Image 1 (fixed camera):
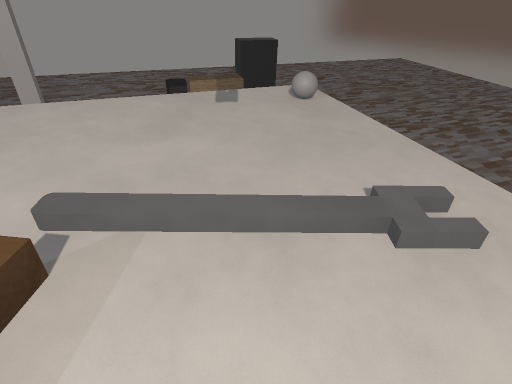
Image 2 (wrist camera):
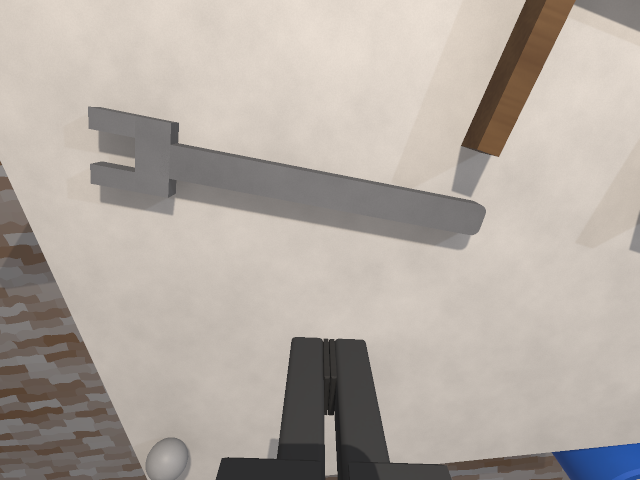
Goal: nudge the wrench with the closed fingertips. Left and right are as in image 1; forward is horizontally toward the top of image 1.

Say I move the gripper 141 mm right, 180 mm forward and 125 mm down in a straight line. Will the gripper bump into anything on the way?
No
